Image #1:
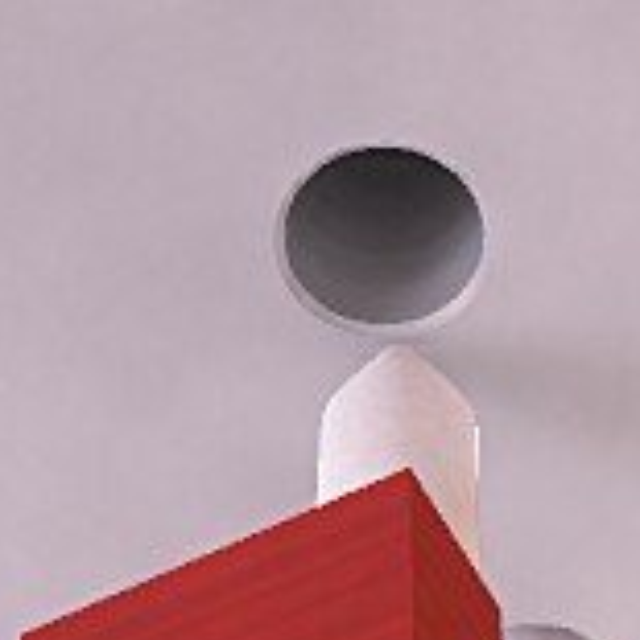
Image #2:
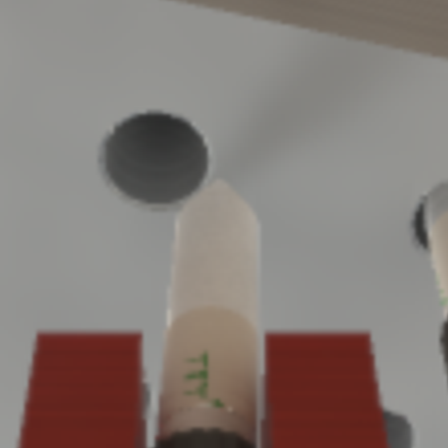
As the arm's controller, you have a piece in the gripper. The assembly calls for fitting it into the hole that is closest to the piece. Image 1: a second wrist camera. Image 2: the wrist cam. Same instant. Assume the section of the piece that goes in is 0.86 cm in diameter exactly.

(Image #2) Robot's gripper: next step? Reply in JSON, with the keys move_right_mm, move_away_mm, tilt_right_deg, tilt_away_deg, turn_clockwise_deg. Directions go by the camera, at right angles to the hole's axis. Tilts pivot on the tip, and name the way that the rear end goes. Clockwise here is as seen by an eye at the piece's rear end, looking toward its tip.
{"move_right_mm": -6.8, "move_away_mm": -2.3, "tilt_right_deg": 1, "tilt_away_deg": 0, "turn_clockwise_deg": 0}
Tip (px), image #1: (399,360)
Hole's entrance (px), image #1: (384,243)
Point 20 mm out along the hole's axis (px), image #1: (384,444)
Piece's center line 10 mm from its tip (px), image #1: (398,455)
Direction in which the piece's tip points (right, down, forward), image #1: [0.00, -0.65, 0.76]
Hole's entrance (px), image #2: (156,162)
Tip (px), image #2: (218,188)
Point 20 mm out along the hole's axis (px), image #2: (147,272)
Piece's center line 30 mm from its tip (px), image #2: (210,367)
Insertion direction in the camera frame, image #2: [0.00, -0.67, 0.74]
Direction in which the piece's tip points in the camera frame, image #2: [0.02, -0.67, 0.74]
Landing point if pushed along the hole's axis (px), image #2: (218,183)
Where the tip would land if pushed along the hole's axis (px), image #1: (399,352)
